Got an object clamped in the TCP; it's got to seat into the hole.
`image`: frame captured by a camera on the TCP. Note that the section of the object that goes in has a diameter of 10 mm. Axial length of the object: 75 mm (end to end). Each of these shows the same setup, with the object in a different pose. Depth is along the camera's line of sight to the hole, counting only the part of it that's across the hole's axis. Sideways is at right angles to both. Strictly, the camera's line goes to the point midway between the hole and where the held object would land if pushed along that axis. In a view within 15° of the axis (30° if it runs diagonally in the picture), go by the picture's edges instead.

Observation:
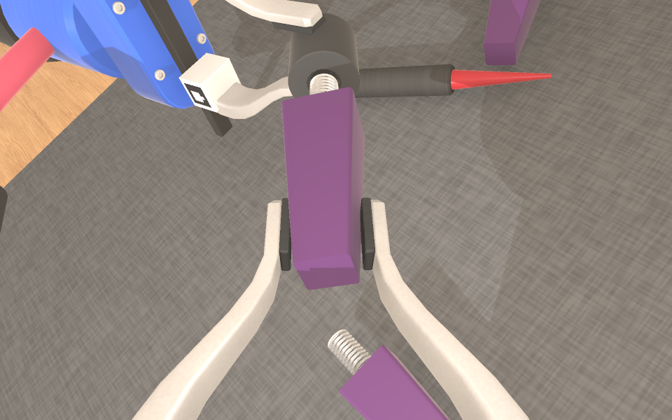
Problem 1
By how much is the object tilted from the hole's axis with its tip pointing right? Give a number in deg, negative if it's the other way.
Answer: 0
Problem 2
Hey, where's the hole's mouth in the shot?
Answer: [324, 83]
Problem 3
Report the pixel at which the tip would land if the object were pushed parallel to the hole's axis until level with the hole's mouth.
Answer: [324, 83]
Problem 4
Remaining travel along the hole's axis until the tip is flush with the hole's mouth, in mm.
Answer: 1 mm

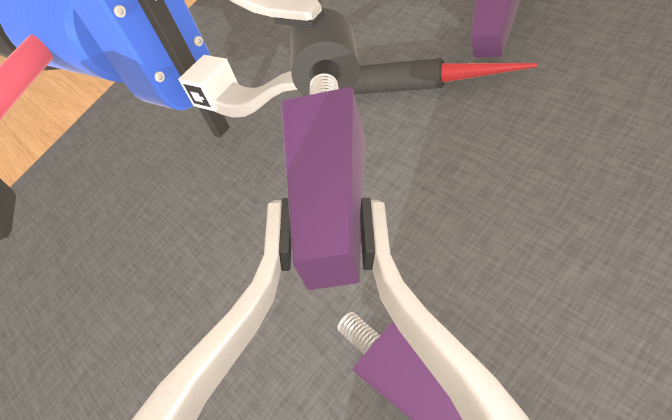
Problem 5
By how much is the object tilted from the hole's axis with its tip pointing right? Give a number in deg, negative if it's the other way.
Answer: +3
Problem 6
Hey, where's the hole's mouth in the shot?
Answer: [325, 73]
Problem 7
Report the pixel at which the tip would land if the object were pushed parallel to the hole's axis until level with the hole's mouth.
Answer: [322, 68]
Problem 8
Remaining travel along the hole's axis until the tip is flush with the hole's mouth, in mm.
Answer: 10 mm

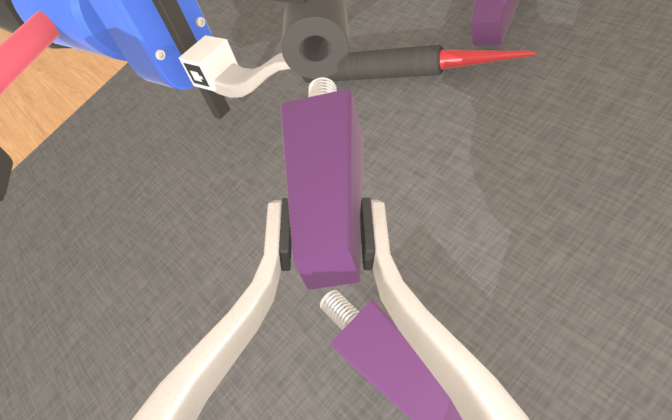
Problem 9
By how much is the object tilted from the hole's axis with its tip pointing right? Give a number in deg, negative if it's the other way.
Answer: 0
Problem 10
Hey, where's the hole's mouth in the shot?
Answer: [315, 50]
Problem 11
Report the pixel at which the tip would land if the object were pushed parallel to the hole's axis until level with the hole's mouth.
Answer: [322, 60]
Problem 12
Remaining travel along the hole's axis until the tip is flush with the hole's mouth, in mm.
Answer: 18 mm

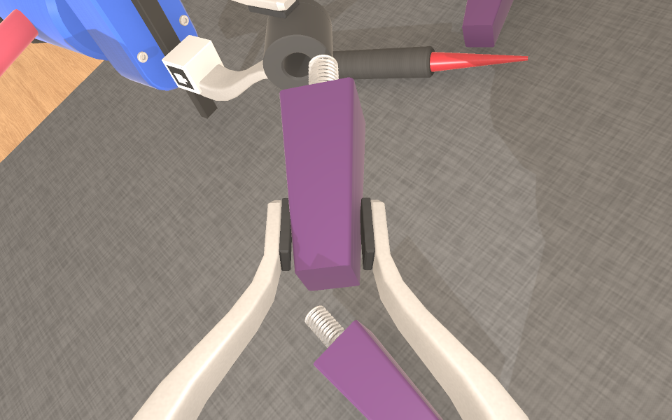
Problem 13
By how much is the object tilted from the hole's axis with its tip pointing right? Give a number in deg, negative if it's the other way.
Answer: 0
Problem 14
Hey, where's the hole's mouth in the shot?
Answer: [298, 66]
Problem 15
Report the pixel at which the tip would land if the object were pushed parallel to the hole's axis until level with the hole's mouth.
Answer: [323, 48]
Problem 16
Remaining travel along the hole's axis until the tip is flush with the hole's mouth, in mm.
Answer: 9 mm

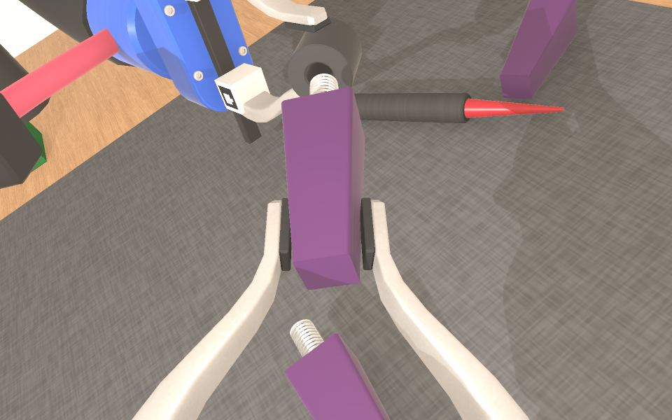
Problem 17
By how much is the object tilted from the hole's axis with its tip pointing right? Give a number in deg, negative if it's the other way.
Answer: -14
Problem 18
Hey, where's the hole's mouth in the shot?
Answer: [319, 76]
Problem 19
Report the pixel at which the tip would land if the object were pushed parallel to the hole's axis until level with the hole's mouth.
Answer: [331, 67]
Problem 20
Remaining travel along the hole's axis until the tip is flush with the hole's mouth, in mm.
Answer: 13 mm

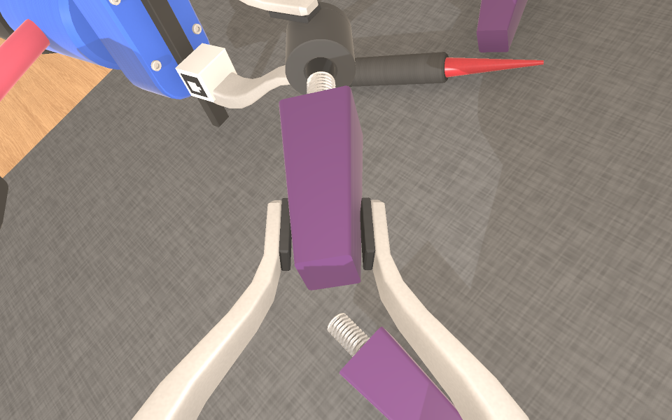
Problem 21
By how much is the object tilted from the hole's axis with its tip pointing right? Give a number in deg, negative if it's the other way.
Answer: 0
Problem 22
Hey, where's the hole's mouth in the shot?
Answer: [320, 71]
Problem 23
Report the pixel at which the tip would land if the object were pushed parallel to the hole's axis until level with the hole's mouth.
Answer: [320, 71]
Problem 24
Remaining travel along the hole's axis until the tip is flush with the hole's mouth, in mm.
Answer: 6 mm

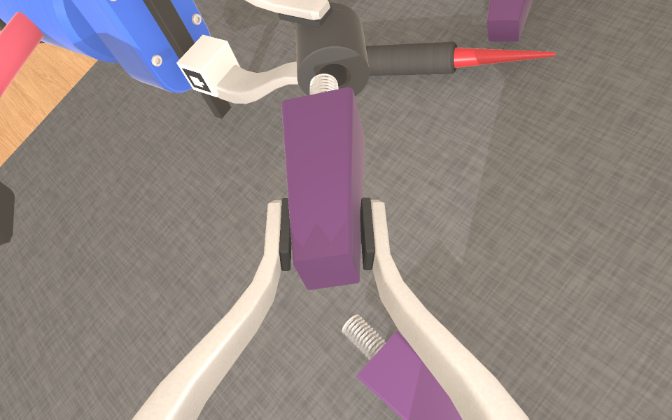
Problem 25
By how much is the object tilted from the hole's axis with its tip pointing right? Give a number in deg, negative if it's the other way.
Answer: +2
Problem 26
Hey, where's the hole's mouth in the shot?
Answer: [333, 77]
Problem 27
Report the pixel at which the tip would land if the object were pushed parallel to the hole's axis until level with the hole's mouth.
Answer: [323, 82]
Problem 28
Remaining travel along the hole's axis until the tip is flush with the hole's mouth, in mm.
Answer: 1 mm

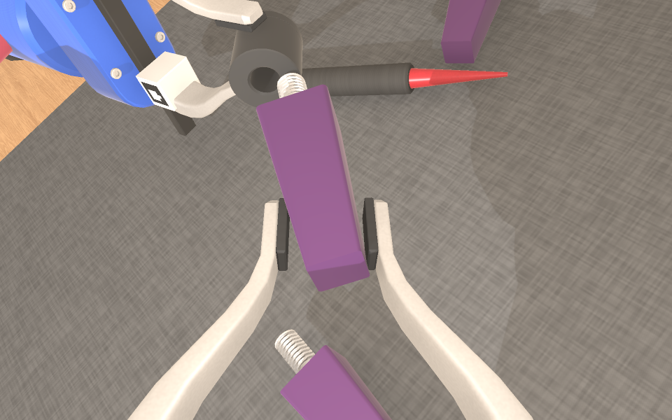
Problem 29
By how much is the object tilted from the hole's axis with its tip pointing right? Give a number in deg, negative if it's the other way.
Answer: -11
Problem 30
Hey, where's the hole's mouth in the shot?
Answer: [265, 81]
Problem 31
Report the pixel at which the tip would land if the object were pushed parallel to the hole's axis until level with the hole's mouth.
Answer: [291, 81]
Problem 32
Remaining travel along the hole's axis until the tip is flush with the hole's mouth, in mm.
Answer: 2 mm
